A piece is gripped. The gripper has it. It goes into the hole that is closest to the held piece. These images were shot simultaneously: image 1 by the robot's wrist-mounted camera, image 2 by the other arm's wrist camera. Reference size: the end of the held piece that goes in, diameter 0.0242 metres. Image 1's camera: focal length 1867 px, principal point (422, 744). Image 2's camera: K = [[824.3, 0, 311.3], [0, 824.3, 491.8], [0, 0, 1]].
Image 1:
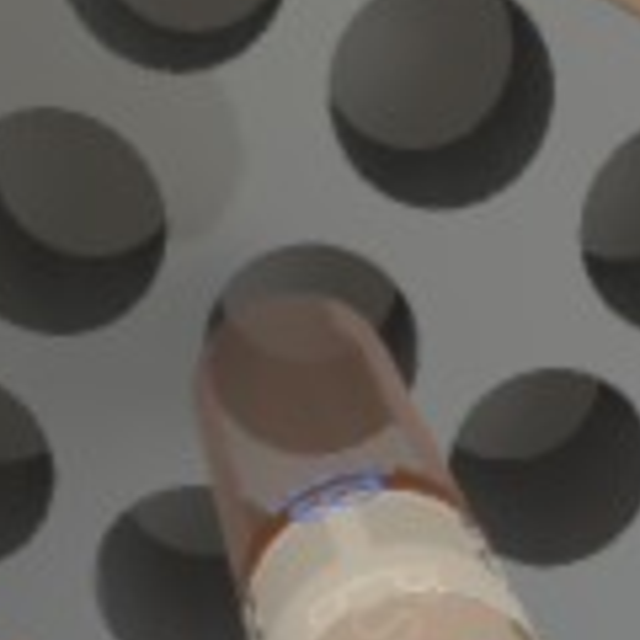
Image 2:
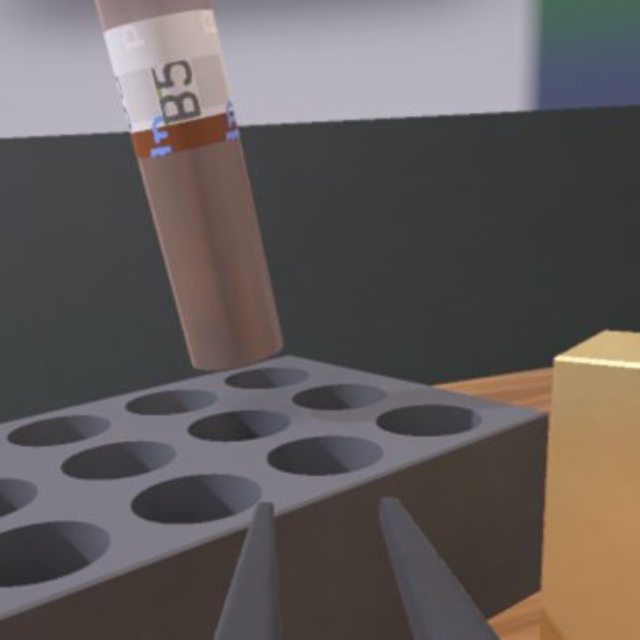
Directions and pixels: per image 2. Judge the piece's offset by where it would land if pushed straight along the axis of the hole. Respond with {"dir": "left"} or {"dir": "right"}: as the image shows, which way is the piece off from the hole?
{"dir": "right"}

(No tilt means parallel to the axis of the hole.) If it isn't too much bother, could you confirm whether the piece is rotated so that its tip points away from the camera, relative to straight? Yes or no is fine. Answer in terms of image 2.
Yes

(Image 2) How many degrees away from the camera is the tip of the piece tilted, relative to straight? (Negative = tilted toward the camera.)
3.8°

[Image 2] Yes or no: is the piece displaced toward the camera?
No

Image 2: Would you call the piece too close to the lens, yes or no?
No

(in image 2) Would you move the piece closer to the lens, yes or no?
Yes

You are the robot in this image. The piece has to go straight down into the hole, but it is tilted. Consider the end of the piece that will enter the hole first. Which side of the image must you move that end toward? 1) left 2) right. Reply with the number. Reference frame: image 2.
1
